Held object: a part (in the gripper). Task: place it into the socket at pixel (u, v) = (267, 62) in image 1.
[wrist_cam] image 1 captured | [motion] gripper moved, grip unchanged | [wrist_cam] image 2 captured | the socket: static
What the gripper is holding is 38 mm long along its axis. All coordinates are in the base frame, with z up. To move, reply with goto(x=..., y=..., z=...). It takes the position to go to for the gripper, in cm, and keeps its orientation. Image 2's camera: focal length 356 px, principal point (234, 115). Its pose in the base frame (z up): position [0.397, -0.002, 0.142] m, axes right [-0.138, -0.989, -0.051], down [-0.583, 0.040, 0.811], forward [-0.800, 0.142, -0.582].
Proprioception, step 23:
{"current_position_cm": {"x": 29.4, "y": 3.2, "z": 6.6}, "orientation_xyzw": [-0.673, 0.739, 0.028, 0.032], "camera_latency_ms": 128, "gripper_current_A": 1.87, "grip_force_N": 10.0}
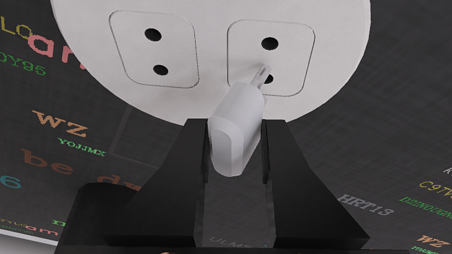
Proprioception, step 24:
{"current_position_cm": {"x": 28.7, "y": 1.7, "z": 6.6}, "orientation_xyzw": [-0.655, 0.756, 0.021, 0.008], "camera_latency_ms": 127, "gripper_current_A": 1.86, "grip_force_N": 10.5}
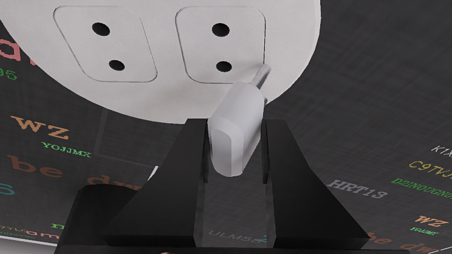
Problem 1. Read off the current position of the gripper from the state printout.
{"x": 28.7, "y": 1.7, "z": 6.6}
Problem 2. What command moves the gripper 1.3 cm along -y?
goto(x=28.7, y=0.4, z=6.6)
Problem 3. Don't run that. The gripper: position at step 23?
{"x": 29.4, "y": 3.2, "z": 6.6}
